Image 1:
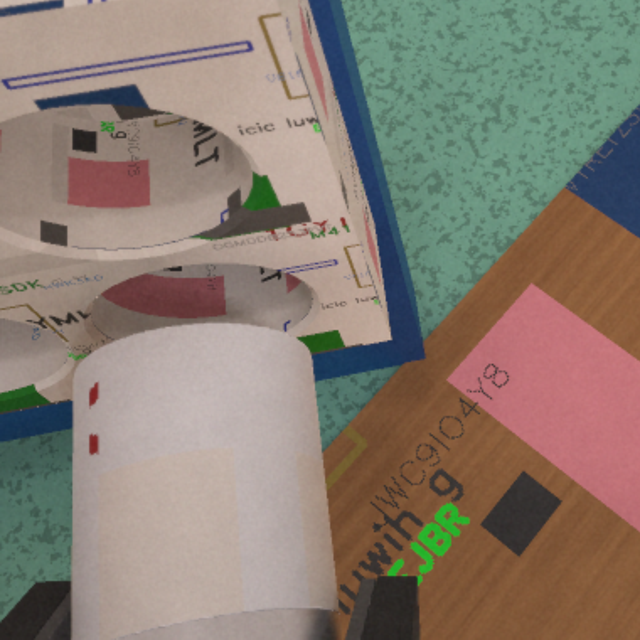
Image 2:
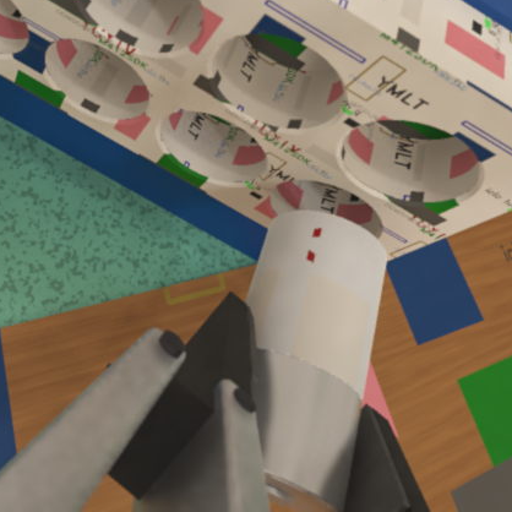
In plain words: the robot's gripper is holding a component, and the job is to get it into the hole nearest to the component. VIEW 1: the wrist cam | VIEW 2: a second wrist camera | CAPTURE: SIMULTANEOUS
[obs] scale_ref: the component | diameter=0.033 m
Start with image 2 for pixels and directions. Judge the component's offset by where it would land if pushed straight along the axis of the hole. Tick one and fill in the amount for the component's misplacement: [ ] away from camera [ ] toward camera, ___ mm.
Toward camera, 6.1 mm
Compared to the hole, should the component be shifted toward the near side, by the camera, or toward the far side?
Toward the far side, 6.1 mm.
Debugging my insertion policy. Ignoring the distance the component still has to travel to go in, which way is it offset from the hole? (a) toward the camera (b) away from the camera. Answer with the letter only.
a
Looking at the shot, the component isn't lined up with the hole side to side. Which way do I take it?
Left
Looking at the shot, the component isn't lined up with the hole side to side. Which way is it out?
Right
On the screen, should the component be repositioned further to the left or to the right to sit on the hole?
It should be repositioned further to the left.
